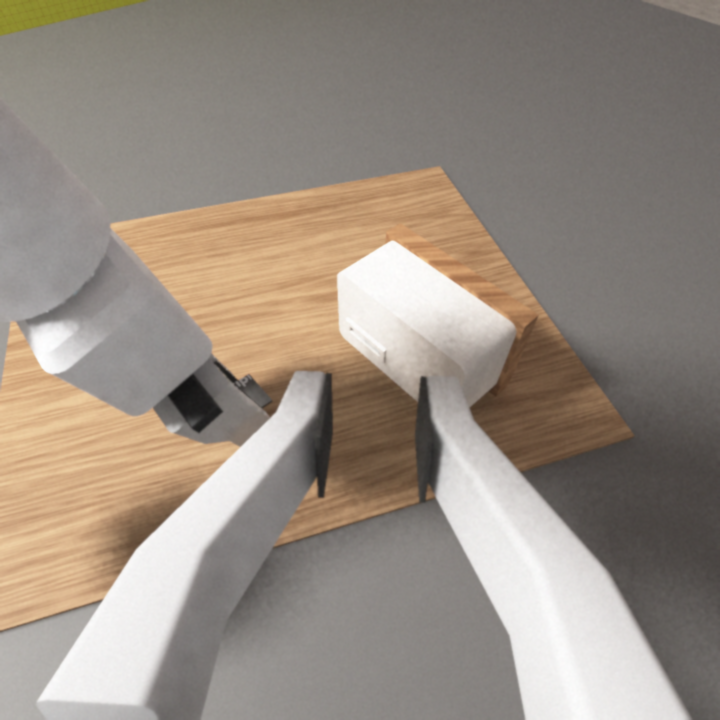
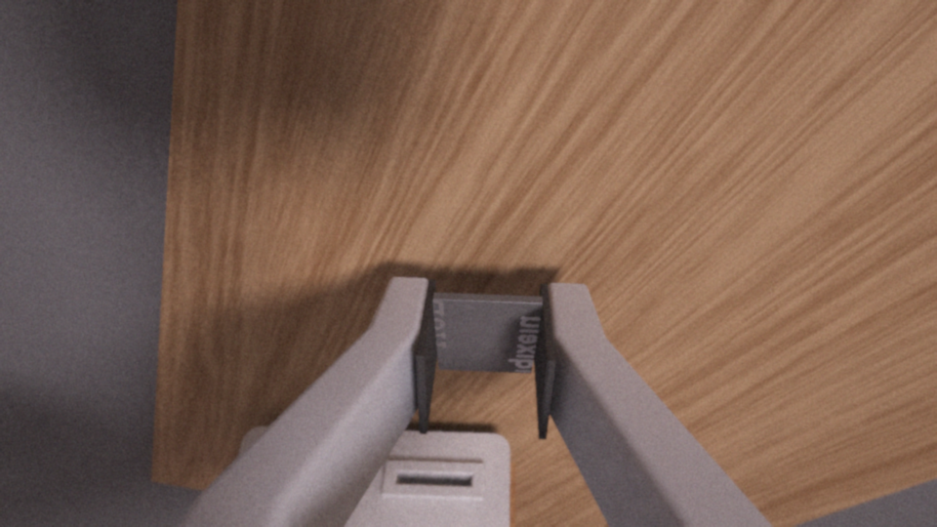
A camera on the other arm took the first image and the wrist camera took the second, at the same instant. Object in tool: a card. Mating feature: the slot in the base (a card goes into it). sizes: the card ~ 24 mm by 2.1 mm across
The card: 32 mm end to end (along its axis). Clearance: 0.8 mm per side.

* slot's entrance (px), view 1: (364, 341)
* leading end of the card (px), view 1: (260, 387)
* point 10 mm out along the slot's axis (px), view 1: (351, 349)
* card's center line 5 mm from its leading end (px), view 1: (253, 392)
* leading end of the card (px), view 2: (485, 368)
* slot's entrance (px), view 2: (433, 478)
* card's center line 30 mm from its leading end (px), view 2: (487, 302)
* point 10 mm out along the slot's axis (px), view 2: (431, 467)
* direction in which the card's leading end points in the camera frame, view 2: [0.00, 0.62, 0.79]
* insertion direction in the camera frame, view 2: [0.04, 0.64, 0.77]
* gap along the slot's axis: 64.8 mm
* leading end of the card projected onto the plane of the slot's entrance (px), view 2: (487, 463)
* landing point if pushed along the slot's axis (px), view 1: (344, 330)
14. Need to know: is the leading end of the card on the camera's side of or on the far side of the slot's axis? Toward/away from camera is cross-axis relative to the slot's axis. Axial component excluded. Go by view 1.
far side
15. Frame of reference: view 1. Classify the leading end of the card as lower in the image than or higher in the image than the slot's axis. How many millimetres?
higher, 12.4 mm
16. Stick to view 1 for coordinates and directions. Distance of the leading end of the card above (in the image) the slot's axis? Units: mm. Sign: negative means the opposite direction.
12.4
